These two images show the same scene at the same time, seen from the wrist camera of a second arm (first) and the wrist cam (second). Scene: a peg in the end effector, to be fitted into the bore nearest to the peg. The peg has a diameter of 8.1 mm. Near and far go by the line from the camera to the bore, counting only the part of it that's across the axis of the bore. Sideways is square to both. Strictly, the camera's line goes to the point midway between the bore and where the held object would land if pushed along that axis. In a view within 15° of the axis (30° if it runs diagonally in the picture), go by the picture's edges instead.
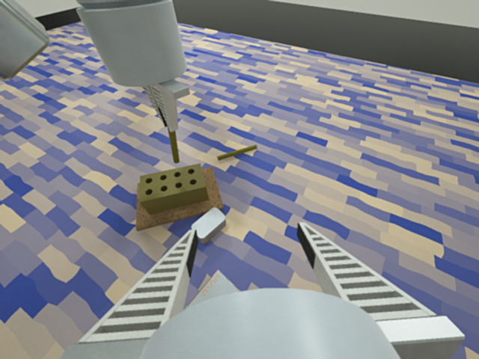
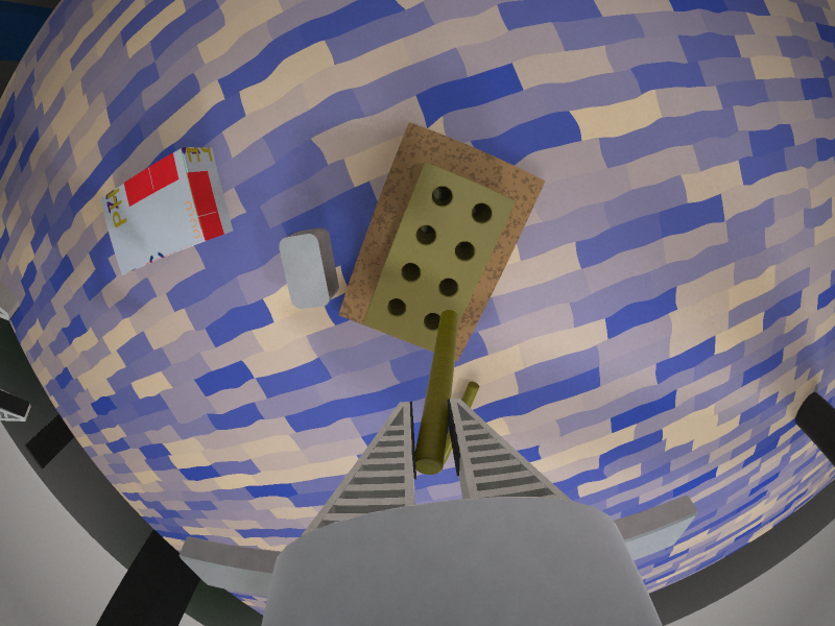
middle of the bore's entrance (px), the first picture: [177, 174]
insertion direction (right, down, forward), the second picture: [0.07, -0.39, 0.92]
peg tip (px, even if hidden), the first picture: [176, 161]
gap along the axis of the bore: 23.3 mm

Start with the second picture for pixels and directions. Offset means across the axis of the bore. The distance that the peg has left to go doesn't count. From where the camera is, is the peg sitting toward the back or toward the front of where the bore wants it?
back

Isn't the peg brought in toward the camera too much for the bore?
No
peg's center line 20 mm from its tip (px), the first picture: [174, 150]
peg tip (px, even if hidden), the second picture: [449, 317]
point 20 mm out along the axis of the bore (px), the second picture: [449, 302]
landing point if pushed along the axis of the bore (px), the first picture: [180, 172]

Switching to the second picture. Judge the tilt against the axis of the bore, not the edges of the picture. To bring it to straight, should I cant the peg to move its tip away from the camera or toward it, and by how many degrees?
Tip away from the camera, 7°

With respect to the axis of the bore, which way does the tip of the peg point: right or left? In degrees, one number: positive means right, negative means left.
5
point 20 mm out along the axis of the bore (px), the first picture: [173, 165]
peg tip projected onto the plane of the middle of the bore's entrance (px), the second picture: [448, 299]
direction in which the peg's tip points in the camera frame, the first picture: [-0.15, 0.61, 0.78]
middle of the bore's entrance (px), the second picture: [448, 287]
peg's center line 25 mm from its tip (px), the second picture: [444, 351]

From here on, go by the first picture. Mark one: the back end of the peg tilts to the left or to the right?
right

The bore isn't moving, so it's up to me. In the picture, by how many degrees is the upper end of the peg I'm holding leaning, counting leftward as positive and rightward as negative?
-8°
